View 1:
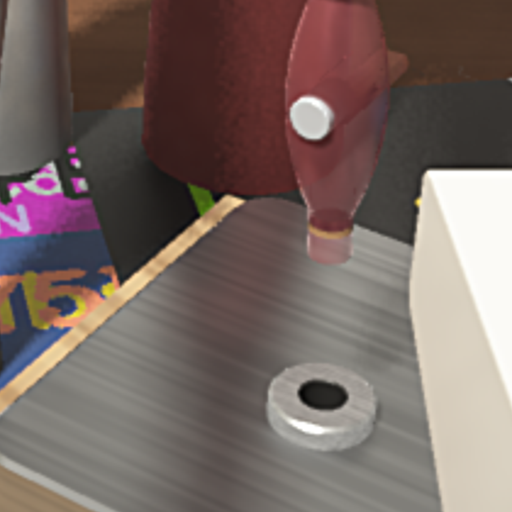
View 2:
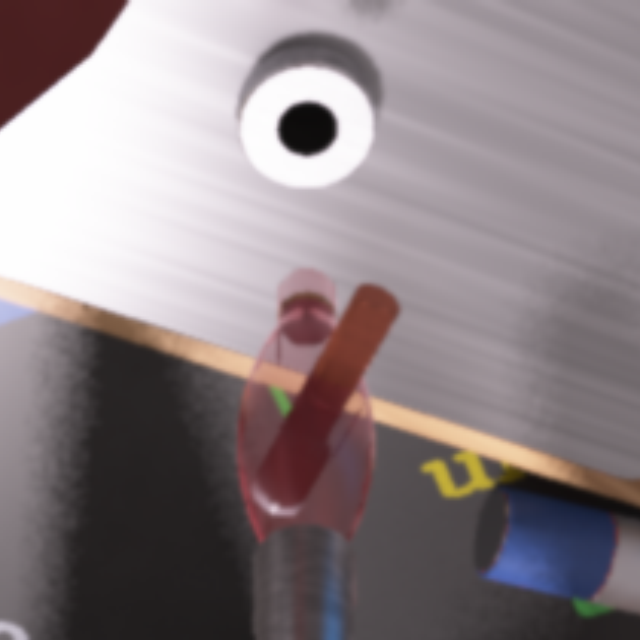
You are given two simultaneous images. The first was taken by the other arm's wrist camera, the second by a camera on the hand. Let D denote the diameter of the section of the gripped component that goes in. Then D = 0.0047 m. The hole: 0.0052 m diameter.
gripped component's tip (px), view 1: x=329, y=253
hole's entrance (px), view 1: x=322, y=394
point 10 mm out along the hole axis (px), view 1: x=330, y=323
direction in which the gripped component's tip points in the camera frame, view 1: [0.02, 0.85, 0.52]
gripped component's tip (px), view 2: x=307, y=291
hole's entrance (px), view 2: x=307, y=129
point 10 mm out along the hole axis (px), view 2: x=312, y=195
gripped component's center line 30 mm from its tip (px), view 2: x=305, y=545
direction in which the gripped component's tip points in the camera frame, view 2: [0.00, -0.77, 0.64]
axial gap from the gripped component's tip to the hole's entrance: 20.4 mm
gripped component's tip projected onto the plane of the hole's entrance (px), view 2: x=296, y=148
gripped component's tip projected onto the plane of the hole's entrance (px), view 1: x=313, y=404
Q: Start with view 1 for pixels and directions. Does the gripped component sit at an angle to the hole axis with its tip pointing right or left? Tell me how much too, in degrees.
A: right, 3°
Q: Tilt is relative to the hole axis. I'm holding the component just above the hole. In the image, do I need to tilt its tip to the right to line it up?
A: No
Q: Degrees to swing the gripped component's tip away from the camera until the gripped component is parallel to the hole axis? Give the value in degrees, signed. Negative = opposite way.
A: +1
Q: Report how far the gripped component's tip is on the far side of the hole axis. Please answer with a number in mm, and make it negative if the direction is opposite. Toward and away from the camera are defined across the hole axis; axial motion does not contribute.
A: -1.9
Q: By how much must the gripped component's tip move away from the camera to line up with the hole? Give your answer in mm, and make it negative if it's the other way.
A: +1.9
